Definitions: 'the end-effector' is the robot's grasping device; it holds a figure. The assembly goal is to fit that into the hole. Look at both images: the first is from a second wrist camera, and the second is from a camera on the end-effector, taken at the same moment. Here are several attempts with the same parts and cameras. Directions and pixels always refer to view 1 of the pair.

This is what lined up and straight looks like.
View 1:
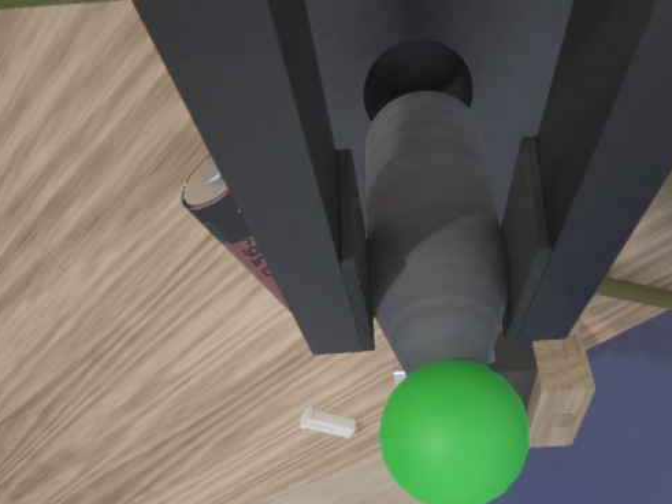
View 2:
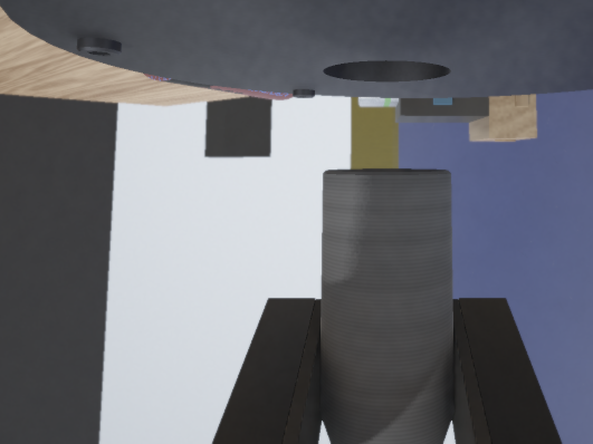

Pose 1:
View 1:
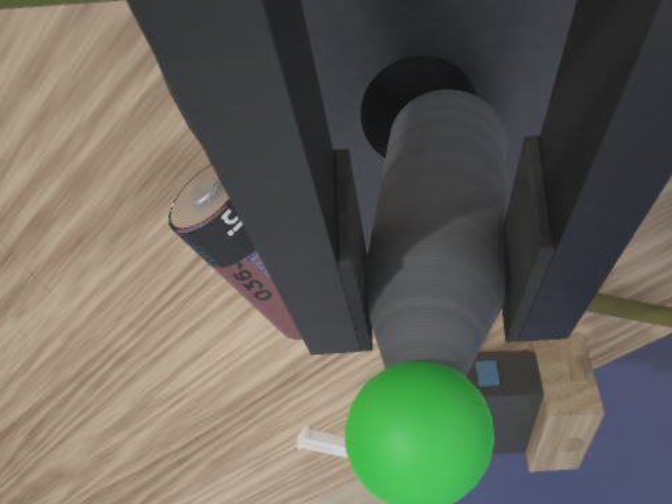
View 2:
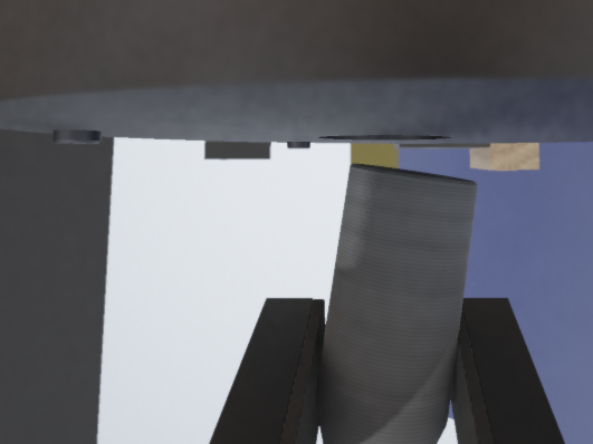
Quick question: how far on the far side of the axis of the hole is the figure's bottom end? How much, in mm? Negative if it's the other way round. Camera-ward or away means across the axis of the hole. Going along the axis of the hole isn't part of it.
3.5
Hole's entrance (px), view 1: (419, 115)

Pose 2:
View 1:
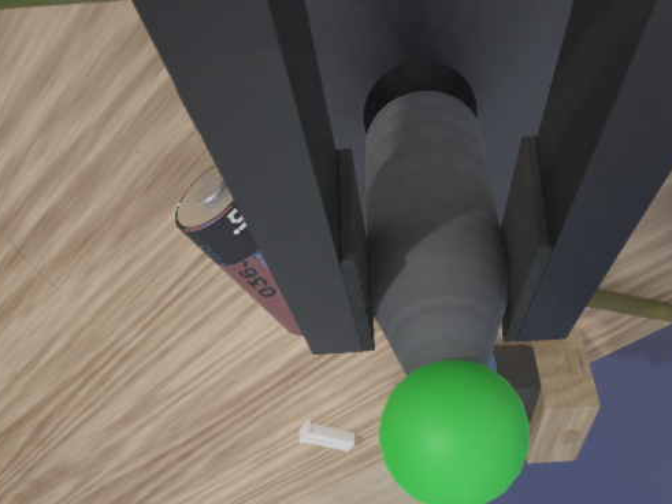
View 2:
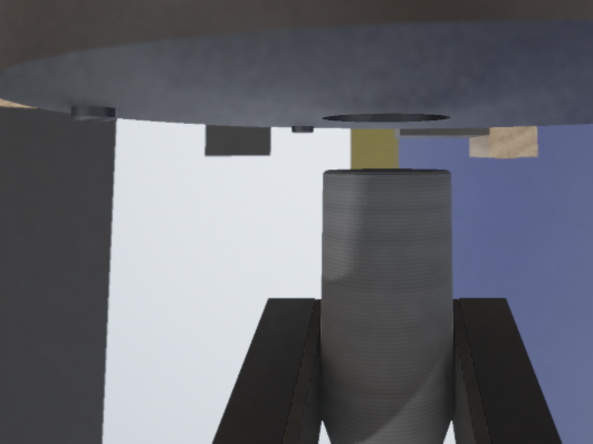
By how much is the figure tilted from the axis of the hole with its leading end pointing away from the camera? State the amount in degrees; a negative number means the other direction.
0
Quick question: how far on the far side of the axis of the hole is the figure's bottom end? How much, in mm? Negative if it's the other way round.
0.2
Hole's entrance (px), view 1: (420, 118)

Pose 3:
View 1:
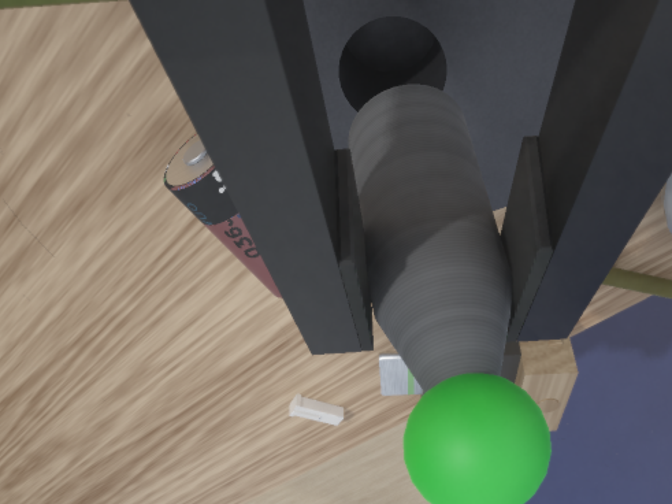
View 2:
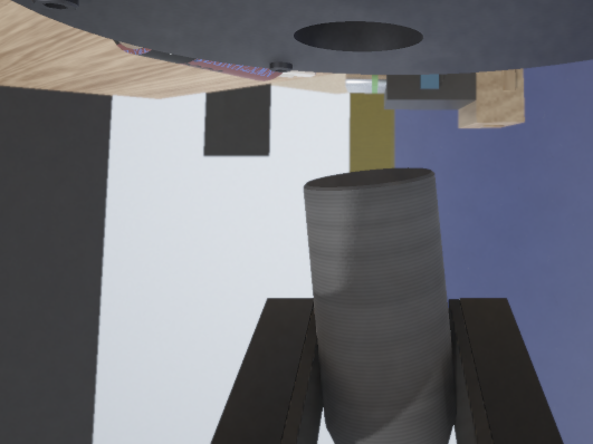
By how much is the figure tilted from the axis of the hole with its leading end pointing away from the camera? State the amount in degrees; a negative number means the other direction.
-5
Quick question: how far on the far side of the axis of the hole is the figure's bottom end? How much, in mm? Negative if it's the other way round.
-0.7
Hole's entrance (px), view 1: (392, 74)

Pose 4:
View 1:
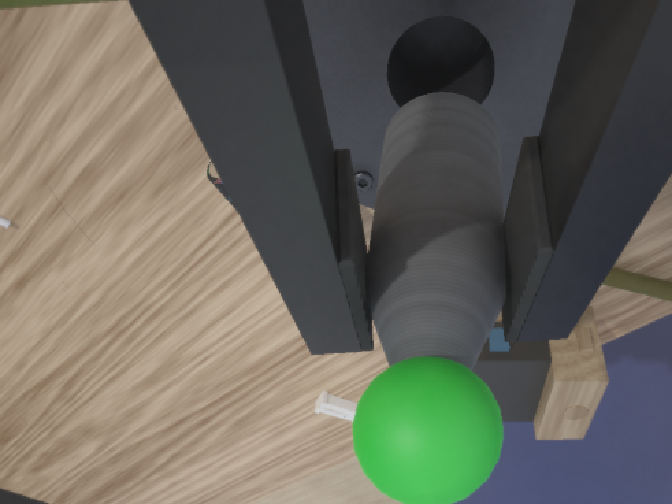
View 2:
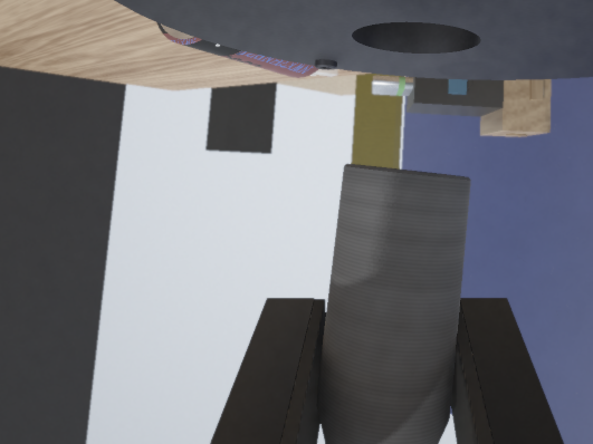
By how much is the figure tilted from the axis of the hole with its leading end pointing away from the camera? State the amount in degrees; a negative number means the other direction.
1
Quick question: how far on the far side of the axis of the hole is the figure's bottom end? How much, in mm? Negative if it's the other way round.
2.0
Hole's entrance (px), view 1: (440, 74)

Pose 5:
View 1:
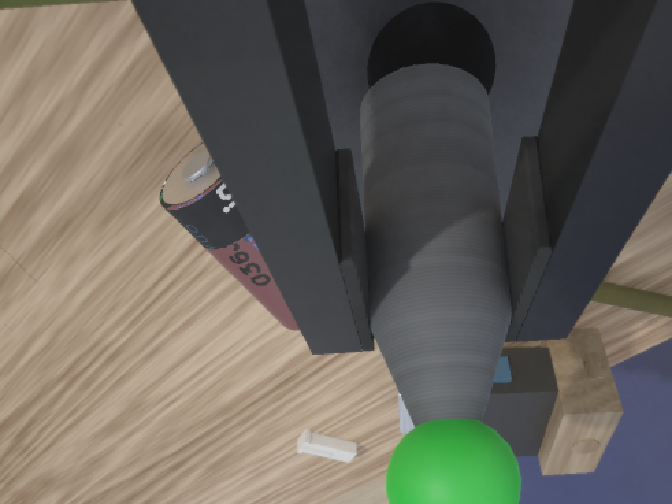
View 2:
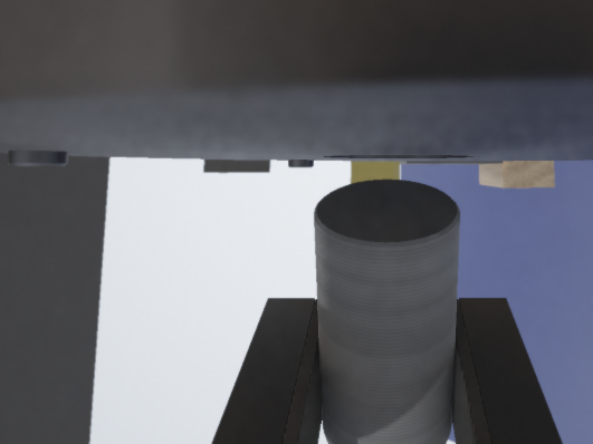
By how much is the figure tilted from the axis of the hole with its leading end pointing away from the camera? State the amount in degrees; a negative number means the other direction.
-22
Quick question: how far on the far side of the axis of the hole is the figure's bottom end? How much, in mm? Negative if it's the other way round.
2.6
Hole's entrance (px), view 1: (431, 73)
